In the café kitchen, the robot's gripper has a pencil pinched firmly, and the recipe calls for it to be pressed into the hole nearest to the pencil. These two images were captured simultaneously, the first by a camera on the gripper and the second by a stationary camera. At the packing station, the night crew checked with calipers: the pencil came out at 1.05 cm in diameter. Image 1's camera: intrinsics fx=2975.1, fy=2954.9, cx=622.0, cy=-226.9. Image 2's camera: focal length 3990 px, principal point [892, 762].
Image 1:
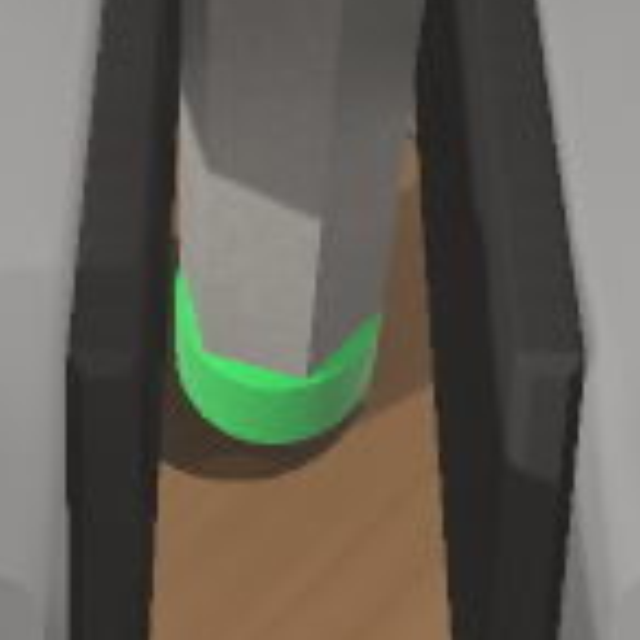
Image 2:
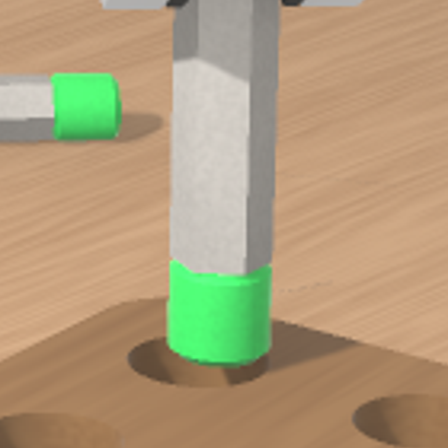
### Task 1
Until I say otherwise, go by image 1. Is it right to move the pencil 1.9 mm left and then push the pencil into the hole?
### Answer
Yes. It's already straight, so go ahead.
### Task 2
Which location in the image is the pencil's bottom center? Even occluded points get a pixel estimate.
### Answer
[275, 355]
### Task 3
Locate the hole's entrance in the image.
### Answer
[240, 348]
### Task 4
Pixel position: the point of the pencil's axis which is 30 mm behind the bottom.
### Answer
[291, 124]
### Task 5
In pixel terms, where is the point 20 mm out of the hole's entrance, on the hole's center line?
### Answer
[246, 203]
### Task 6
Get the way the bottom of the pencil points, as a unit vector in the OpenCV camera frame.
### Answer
[-0.12, 0.52, 0.85]
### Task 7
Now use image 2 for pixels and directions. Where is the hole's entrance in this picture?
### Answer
[199, 360]
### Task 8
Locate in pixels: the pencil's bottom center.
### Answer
[218, 352]
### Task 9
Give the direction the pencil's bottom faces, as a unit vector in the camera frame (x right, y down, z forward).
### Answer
[-0.10, 0.89, 0.45]
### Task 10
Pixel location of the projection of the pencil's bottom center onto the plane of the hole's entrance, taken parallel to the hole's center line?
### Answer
[218, 362]
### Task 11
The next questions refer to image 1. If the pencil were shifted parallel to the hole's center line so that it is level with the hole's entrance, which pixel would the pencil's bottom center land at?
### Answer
[275, 363]
